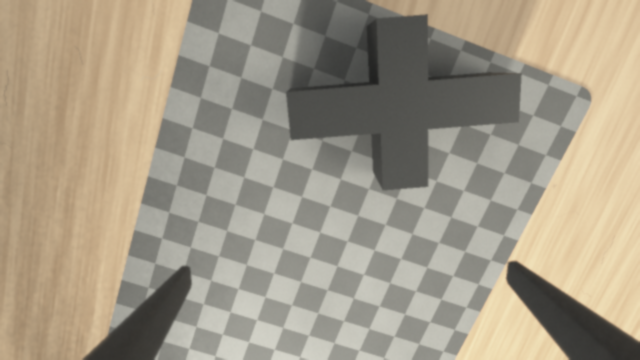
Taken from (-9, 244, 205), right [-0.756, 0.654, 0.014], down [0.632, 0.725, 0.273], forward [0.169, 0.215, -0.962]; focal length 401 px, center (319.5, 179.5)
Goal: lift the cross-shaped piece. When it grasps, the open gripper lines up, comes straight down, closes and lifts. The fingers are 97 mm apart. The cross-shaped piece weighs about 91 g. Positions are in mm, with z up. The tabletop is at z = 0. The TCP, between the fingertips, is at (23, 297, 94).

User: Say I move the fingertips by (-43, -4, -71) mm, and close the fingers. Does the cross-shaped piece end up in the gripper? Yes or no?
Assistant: No

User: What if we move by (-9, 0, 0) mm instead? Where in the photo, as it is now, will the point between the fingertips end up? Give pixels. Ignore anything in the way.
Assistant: (372, 255)

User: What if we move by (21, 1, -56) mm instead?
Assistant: (304, 240)

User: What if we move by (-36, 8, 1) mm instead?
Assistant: (463, 221)

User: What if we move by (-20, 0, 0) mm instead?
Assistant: (399, 234)
